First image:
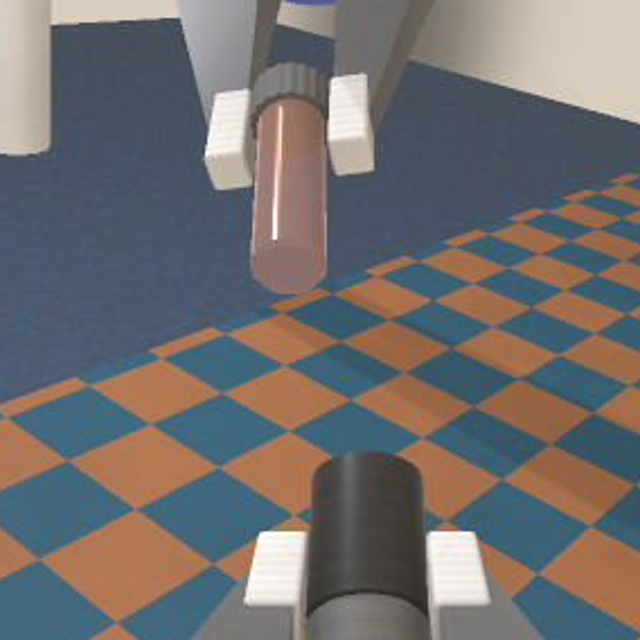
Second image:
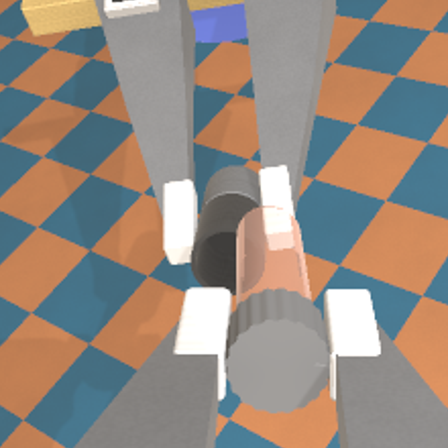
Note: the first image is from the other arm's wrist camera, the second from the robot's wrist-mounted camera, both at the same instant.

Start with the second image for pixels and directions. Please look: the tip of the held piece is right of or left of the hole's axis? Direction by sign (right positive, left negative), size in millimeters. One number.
9

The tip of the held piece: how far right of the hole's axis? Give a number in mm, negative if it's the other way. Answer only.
9

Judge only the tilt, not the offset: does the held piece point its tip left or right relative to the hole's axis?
Left

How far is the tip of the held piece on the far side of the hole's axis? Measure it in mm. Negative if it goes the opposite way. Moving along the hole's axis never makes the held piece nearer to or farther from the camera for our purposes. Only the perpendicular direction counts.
-21

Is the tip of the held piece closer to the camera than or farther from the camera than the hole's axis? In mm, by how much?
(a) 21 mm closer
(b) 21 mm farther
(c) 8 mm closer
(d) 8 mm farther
a
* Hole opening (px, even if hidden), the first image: [367, 482]
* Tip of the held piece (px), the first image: [288, 270]
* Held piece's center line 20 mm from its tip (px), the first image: [290, 192]
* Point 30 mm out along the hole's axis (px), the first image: [367, 340]
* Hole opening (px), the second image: [227, 261]
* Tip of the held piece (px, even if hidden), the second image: [268, 233]
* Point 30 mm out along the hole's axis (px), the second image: [219, 322]
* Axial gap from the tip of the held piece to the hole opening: 30 mm
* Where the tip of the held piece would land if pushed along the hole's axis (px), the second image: [269, 183]
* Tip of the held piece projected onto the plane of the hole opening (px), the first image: [278, 416]
